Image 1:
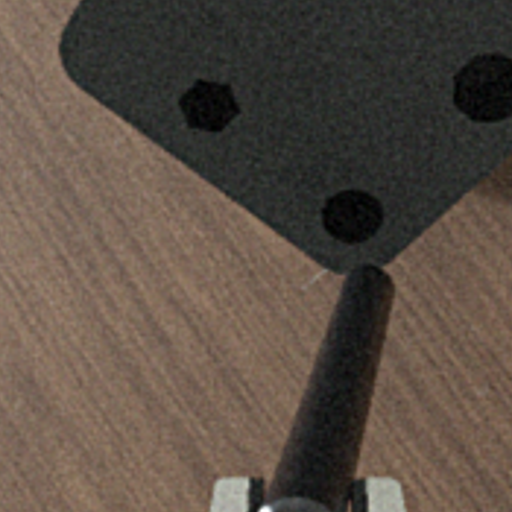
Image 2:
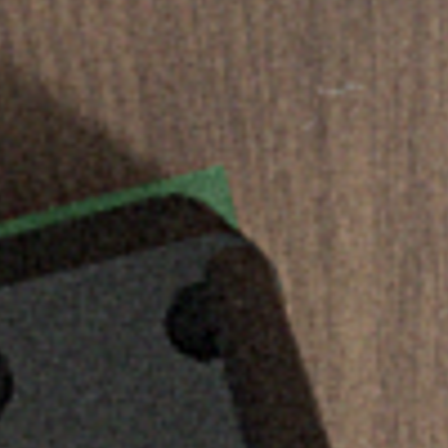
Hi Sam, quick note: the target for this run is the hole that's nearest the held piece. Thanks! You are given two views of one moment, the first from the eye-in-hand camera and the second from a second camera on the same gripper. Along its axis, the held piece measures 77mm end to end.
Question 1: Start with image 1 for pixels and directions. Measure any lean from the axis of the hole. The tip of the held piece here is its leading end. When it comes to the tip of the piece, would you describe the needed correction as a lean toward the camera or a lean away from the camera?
Toward
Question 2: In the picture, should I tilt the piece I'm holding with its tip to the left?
Yes
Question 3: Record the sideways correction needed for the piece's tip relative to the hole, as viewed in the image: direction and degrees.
Left, 7°
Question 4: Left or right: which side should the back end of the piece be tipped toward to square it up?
Right
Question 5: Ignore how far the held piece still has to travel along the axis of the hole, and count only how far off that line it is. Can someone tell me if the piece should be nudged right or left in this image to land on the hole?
It should be nudged left.
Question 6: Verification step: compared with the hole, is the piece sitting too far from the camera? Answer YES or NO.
YES
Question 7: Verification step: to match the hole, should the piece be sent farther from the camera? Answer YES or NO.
NO
